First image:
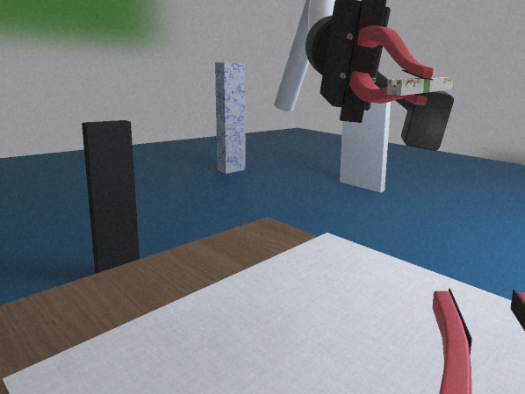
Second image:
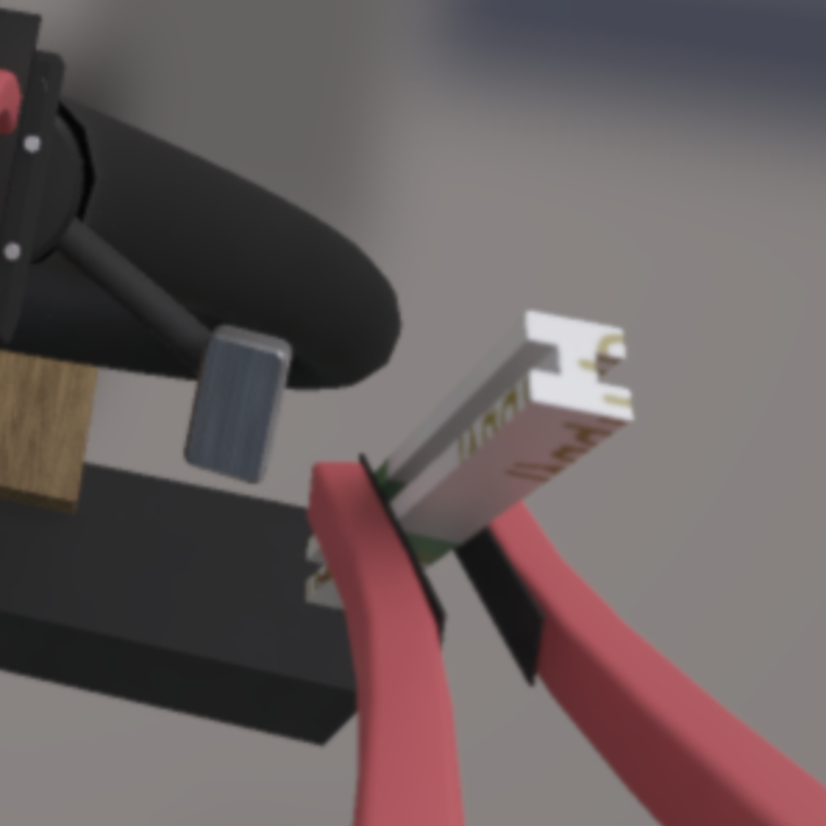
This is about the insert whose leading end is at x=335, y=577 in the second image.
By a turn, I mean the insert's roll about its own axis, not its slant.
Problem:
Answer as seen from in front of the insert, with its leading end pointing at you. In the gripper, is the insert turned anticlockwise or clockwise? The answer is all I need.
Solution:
Anticlockwise

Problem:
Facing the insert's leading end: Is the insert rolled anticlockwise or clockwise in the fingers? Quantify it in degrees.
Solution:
Anticlockwise, 11°

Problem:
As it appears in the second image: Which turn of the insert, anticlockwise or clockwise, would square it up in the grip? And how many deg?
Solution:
Anticlockwise, 11°

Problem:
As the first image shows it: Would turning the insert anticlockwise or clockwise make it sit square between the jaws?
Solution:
Clockwise
